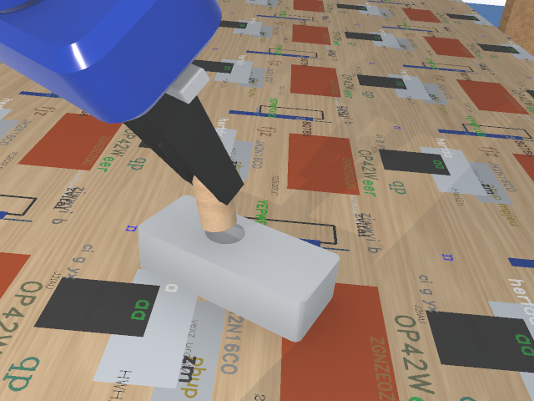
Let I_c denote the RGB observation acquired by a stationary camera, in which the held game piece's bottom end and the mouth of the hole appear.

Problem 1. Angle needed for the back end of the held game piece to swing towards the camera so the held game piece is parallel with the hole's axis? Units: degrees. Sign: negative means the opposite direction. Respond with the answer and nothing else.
1.1
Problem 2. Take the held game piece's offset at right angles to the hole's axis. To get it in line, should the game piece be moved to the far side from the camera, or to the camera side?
To the far side from the camera, 3.3 mm.
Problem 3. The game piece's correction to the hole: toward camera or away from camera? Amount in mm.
Away from camera, 3.3 mm.
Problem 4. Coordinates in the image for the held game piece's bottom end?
(219, 222)
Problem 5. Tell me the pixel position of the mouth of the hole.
(225, 232)
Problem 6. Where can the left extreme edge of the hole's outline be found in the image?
(205, 231)
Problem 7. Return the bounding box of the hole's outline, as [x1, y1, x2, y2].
[205, 220, 245, 244]
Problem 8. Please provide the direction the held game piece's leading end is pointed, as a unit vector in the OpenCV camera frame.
[0.10, 0.85, 0.52]
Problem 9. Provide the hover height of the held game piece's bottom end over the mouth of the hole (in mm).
8.7 mm
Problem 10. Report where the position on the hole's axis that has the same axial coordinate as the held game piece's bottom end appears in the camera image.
(225, 219)
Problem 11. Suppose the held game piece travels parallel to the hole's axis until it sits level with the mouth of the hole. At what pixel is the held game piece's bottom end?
(218, 235)
